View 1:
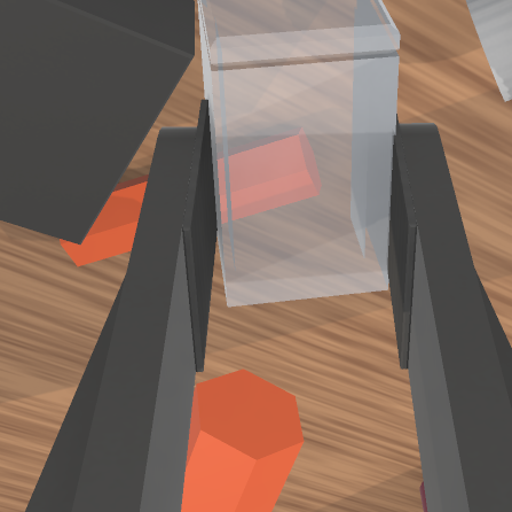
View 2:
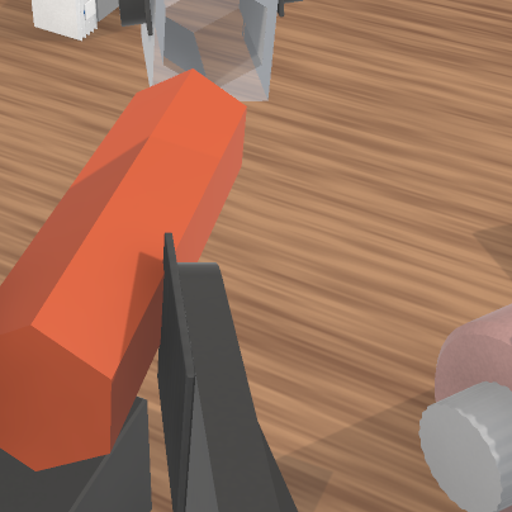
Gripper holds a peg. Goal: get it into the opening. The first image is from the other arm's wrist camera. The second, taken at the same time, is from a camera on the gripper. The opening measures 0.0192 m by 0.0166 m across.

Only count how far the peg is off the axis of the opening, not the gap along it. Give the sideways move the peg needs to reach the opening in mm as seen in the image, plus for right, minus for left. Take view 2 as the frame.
+7.4 mm
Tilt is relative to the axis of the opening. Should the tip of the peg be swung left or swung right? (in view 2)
It should be swung left.
